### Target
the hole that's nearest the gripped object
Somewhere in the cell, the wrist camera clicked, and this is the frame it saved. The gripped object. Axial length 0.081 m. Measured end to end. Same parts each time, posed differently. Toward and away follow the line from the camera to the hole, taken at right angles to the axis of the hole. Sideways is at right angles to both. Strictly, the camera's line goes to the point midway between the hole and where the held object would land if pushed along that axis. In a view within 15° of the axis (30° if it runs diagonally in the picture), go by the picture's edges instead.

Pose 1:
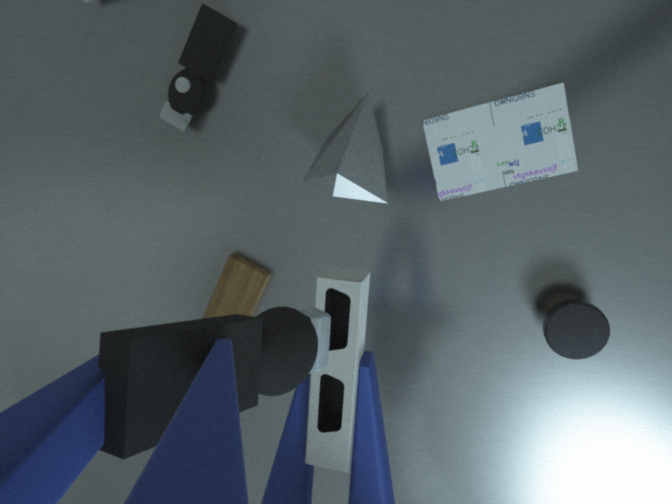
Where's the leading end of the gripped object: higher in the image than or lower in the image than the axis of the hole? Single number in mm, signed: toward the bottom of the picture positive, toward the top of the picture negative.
2.3
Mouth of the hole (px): x=336, y=320
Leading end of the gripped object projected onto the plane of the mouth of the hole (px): x=331, y=326

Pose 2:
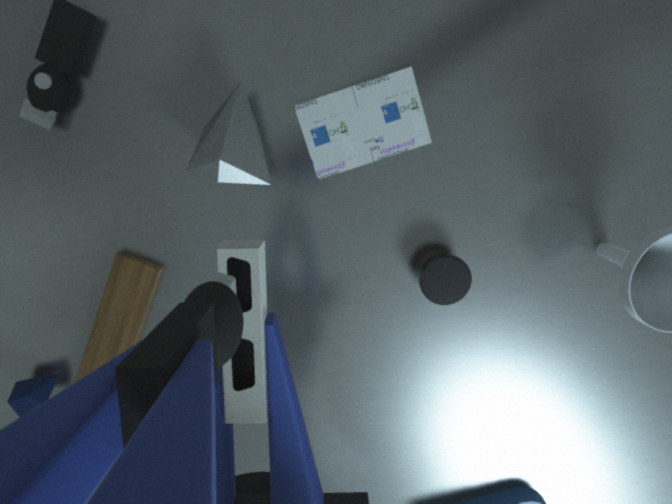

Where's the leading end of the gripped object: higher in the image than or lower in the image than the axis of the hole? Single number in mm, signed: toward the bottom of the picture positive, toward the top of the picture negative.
-1.2
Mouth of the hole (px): x=239, y=286
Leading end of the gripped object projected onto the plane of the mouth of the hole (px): x=239, y=283

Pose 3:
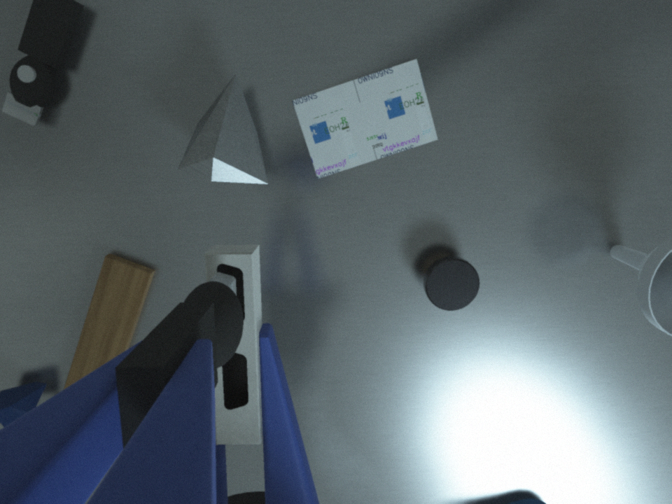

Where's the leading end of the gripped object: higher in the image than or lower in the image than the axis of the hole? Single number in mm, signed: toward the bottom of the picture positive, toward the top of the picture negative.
0.0
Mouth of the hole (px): x=231, y=295
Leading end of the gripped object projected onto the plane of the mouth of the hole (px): x=231, y=295

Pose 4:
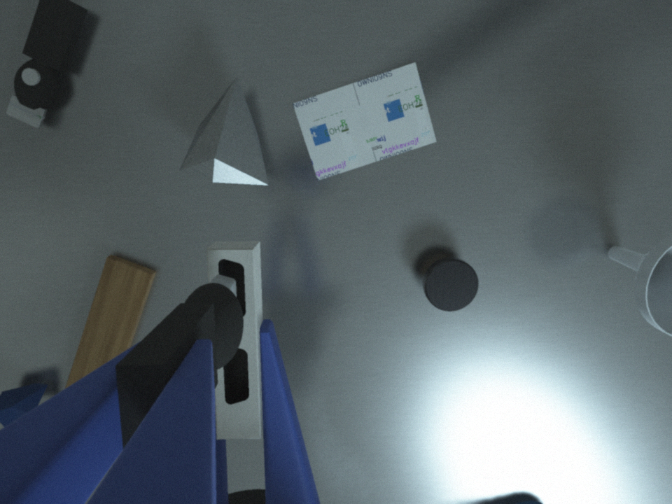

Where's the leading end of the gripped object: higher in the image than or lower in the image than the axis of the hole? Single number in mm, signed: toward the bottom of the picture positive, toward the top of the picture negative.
2.1
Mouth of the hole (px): x=232, y=290
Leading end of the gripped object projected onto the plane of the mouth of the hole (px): x=232, y=296

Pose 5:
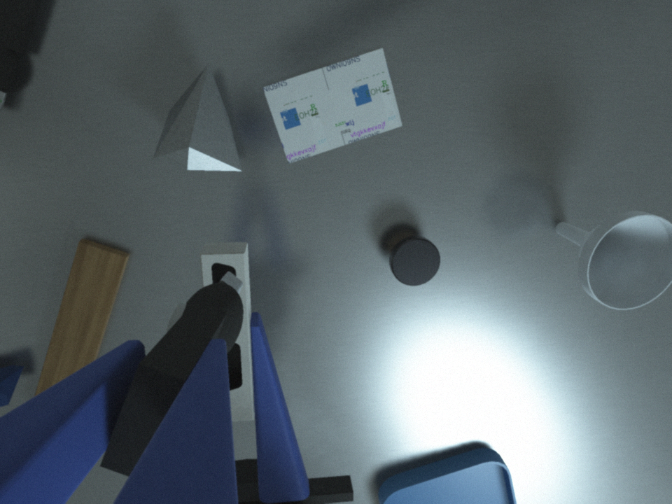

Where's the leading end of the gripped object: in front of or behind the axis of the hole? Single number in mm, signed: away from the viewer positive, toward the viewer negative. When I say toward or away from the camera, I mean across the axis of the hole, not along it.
-5.6
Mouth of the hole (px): x=225, y=291
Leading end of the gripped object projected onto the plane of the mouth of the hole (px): x=232, y=279

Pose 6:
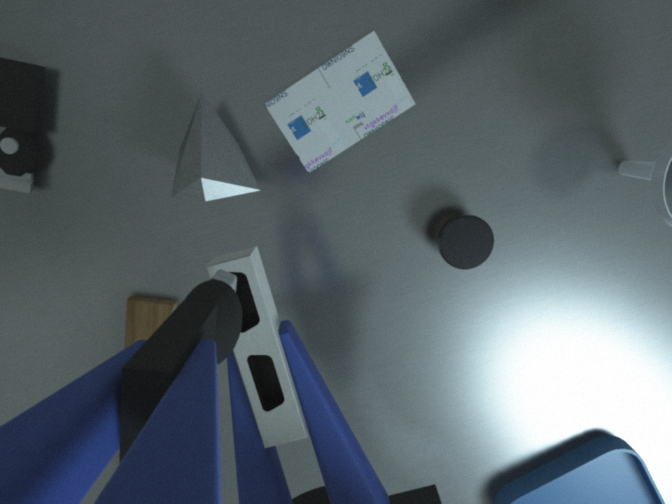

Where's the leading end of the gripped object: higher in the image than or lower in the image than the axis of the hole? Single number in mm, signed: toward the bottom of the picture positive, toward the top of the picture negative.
-3.4
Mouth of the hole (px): x=241, y=300
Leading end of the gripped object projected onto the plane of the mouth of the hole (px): x=230, y=292

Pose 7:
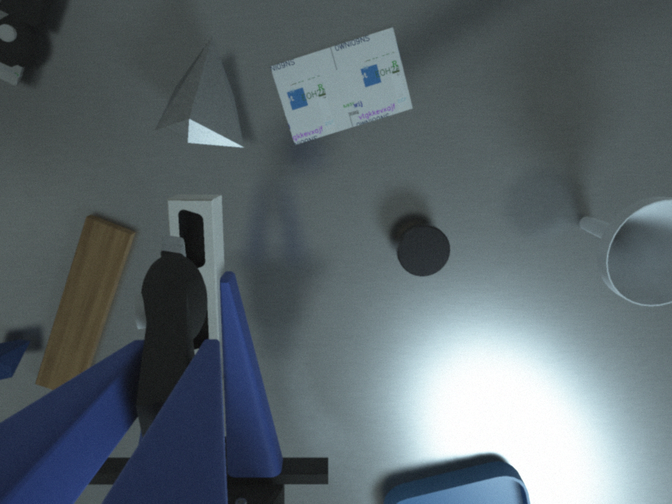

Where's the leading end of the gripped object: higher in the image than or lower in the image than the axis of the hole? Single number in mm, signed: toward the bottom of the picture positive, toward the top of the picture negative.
2.3
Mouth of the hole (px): x=192, y=240
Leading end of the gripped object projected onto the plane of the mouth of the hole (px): x=194, y=246

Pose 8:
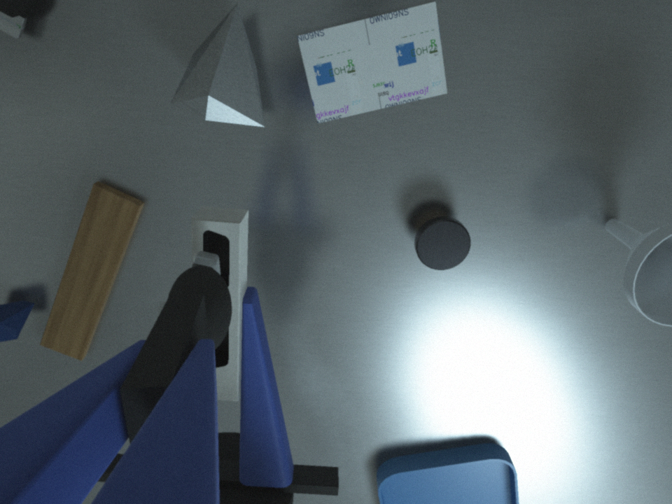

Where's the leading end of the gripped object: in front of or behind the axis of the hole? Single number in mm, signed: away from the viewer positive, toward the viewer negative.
2.5
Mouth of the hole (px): x=216, y=262
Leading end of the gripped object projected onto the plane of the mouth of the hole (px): x=216, y=269
